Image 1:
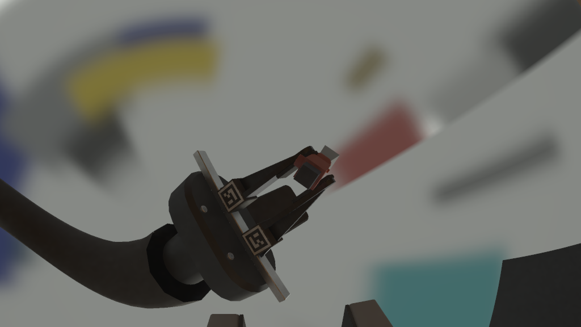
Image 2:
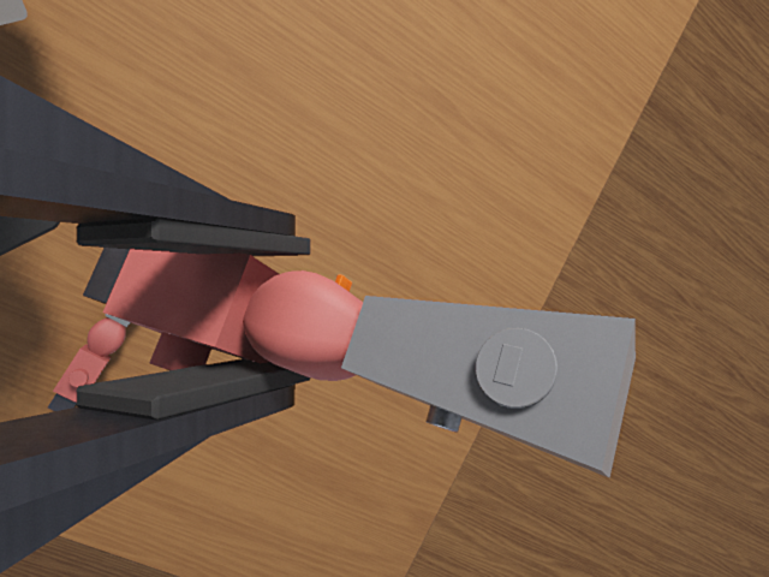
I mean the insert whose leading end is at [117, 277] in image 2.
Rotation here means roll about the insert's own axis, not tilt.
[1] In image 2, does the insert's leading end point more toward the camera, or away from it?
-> Away
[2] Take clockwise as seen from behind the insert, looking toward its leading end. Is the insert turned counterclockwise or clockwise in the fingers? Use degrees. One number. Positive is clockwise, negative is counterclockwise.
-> 20
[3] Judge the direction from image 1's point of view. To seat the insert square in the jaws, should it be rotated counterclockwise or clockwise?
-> Clockwise
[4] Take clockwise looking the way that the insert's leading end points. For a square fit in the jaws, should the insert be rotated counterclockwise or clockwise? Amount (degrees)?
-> 20° counterclockwise
